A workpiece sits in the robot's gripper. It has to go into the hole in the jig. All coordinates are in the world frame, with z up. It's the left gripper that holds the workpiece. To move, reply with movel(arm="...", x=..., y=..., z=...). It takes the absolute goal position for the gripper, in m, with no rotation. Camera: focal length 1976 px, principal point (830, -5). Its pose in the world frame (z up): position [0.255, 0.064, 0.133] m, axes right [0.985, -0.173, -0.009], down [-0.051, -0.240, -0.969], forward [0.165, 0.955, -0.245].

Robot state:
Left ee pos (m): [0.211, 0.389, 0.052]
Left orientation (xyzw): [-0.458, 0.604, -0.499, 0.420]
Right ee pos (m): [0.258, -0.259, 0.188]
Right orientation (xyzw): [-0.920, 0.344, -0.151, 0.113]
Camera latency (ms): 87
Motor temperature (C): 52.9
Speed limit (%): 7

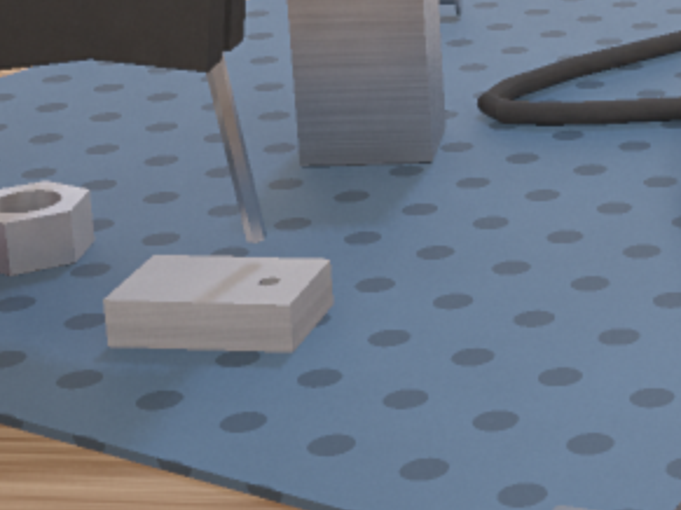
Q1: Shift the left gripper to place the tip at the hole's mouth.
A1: movel(arm="left", x=0.214, y=0.379, z=0.048)
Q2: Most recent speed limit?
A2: 7%
